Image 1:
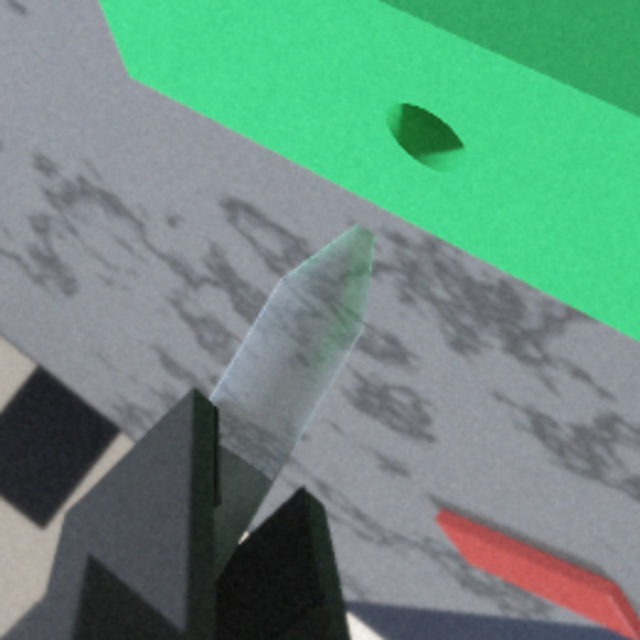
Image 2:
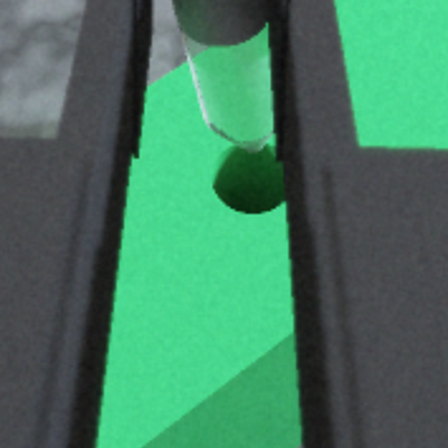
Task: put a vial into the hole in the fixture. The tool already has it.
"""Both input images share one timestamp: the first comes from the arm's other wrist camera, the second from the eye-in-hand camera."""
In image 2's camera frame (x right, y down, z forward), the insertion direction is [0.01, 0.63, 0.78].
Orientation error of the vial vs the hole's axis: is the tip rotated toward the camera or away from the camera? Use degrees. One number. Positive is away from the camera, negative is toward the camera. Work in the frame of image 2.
0
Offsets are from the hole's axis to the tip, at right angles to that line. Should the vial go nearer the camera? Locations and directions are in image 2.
No
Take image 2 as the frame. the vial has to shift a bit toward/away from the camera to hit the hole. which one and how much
away, 3.5 mm
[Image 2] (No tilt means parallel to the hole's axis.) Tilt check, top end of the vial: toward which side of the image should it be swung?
Right
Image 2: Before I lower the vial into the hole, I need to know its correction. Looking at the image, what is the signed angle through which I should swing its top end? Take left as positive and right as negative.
-7°
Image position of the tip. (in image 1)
[364, 232]
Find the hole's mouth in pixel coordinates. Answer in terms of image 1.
[426, 139]
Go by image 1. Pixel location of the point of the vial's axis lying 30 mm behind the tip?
[237, 447]
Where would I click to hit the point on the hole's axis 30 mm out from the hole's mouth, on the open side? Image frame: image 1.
[283, 324]
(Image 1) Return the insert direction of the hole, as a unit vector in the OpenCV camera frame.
[0.60, -0.78, 0.16]
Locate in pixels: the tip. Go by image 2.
[253, 143]
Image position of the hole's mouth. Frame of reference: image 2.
[252, 176]
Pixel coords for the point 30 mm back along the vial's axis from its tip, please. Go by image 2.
[225, 15]
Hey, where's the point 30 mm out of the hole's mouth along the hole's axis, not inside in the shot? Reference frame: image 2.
[255, 65]
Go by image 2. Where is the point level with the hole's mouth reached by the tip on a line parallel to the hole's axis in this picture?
[252, 198]
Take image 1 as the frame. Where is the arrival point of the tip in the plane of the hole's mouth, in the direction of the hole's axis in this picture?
[440, 133]
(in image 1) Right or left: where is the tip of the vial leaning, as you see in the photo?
left
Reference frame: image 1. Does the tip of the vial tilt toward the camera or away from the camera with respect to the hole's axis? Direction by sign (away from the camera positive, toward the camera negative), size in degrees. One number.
-2
